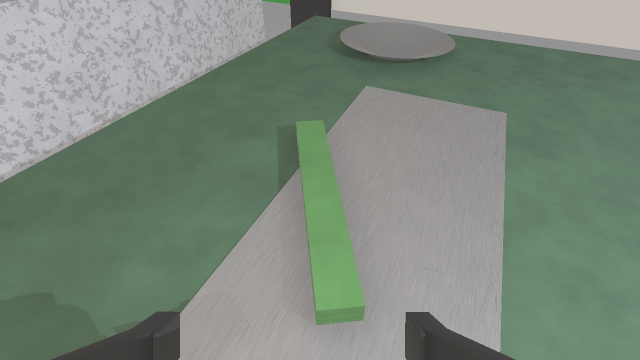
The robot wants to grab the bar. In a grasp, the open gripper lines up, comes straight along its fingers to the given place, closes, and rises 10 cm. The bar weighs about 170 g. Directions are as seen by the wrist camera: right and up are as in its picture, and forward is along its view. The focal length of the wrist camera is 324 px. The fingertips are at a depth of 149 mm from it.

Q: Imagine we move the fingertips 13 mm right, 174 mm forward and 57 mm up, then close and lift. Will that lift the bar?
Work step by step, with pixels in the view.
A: Open fingertips: (269, 194) and (372, 194)
Their height above the table: 15 mm
Way in: clear.
The fingers overlap it by 22 mm from their tips.
Width at the pads: 37 mm
Once gripped, the pads press on it about 5° from head-on.
Weight: about 170 g
Center of mass: (320, 194)
The pads can hold that.
Answer: Yes

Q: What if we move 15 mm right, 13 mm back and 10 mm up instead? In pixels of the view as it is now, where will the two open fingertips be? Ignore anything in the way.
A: (204, 324) and (449, 325)

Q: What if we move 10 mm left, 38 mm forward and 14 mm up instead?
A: (192, 277) and (370, 278)

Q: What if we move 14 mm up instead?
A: (180, 303) and (404, 303)

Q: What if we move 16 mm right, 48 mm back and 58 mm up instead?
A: (165, 222) and (497, 223)
